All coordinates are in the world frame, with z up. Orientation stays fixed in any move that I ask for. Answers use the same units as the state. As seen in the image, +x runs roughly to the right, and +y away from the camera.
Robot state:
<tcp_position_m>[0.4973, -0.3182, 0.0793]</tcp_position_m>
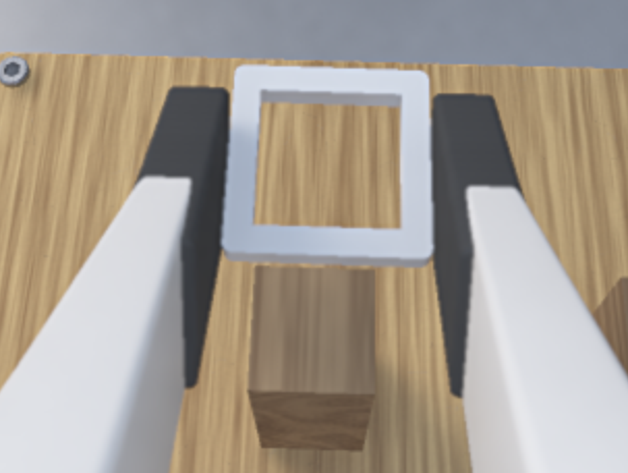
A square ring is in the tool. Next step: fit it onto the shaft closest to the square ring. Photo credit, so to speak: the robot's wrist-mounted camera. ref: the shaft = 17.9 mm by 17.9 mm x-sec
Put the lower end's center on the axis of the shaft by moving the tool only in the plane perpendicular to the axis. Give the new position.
[0.4956, -0.3365, 0.0793]
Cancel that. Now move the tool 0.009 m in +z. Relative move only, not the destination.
[0.0000, 0.0000, 0.0090]
